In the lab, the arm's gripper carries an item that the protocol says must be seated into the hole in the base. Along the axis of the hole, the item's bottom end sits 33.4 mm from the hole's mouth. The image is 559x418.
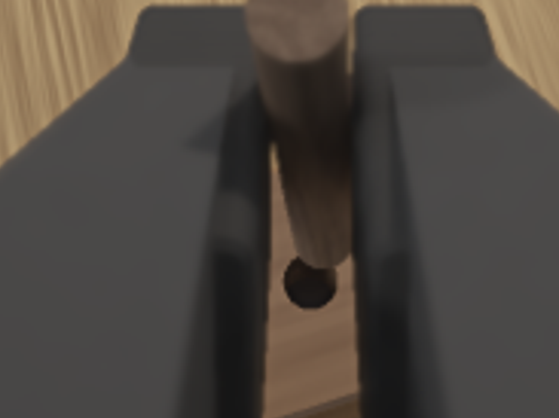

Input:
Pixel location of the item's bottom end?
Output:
(323, 236)
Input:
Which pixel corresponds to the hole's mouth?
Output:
(310, 281)
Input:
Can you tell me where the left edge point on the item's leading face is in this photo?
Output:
(292, 237)
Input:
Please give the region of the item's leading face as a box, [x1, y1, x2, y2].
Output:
[293, 205, 354, 269]
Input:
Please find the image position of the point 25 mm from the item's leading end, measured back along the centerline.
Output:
(315, 164)
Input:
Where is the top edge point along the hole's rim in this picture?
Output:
(310, 252)
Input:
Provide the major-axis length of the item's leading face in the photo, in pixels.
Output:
64 px
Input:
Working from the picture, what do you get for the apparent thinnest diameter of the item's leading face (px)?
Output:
62 px
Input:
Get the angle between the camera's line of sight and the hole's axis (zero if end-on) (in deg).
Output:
12°
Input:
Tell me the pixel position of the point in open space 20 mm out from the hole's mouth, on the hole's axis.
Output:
(313, 237)
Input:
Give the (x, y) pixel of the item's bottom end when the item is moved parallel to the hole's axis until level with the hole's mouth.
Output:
(316, 310)
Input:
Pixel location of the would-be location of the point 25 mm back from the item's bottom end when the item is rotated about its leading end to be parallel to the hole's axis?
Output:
(331, 154)
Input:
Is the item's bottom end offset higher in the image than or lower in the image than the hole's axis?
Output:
lower
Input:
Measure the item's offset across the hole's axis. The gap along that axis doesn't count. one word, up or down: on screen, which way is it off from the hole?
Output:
down
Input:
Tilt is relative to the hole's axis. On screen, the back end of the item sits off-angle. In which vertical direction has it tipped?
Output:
Down
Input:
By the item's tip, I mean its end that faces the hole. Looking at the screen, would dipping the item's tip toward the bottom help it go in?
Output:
Yes
